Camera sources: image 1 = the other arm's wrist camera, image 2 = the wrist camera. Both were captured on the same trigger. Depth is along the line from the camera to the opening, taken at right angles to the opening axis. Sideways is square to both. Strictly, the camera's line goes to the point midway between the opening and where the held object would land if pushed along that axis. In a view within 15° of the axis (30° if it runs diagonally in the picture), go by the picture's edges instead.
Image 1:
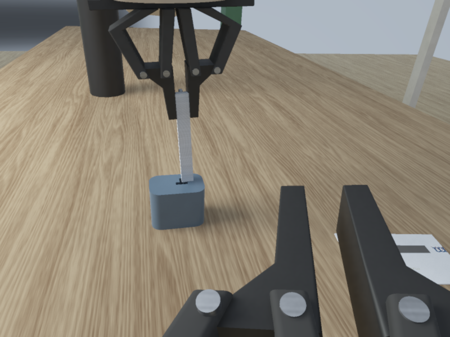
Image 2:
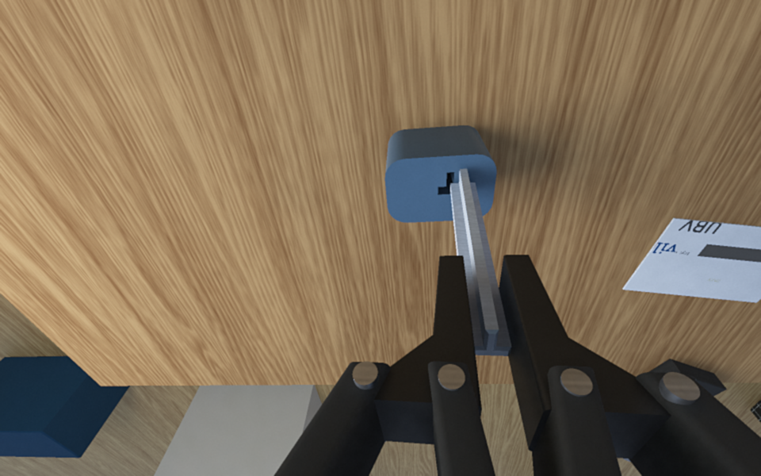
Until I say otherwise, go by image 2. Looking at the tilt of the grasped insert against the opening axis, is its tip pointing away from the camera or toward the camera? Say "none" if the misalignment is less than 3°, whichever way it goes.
none
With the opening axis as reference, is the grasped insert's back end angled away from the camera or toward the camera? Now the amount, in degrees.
away, 1°
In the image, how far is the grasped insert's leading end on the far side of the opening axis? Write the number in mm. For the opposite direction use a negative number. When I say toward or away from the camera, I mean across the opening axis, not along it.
-0.6
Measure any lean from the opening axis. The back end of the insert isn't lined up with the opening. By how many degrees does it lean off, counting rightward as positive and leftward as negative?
-4°
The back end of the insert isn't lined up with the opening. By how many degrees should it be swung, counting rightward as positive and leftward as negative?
+4°
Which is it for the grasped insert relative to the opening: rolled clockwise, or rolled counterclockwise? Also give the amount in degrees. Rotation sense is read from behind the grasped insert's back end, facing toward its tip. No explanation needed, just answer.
counterclockwise, 1°
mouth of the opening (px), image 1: [181, 181]
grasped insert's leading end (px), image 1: [186, 179]
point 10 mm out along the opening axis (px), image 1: [181, 170]
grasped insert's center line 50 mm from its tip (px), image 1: [183, 125]
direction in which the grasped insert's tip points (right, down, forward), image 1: [0.00, 0.85, 0.53]
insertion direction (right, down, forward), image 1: [-0.05, 0.87, 0.49]
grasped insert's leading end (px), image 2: [462, 178]
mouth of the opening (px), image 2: [450, 183]
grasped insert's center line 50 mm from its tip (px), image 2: [476, 263]
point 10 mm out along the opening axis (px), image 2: [453, 195]
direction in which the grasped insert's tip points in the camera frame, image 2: [0.11, -0.63, 0.77]
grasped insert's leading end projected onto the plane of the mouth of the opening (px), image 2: [462, 178]
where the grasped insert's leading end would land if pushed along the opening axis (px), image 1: [186, 179]
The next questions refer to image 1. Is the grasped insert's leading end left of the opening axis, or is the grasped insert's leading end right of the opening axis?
right
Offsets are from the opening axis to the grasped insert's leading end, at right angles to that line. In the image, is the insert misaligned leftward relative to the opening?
No
